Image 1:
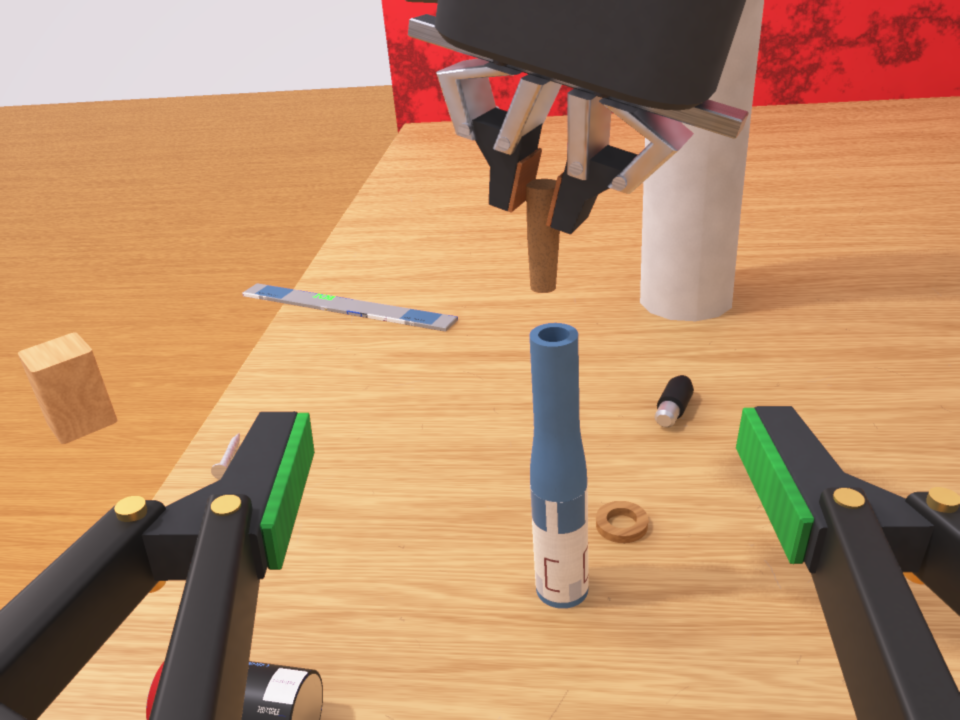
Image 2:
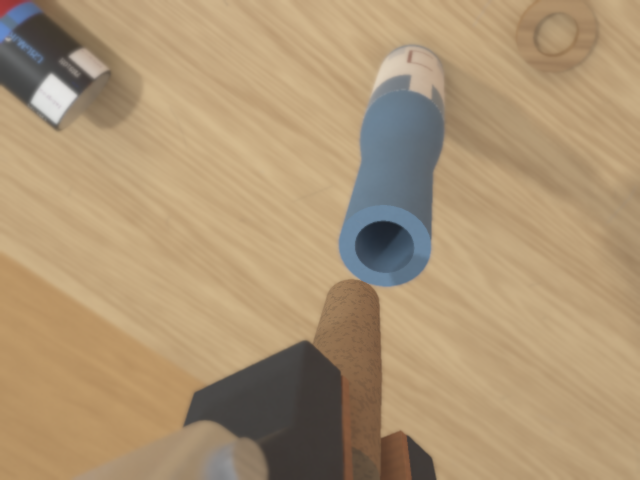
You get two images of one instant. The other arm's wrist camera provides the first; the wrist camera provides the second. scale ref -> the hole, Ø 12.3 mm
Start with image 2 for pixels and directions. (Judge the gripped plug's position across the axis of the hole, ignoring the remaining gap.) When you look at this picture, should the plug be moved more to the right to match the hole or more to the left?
right

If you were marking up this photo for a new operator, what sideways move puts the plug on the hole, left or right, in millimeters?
Right, 4.0 mm

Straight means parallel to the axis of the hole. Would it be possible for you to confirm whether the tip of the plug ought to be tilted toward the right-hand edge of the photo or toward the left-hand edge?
It ought to be tilted toward the right-hand edge.
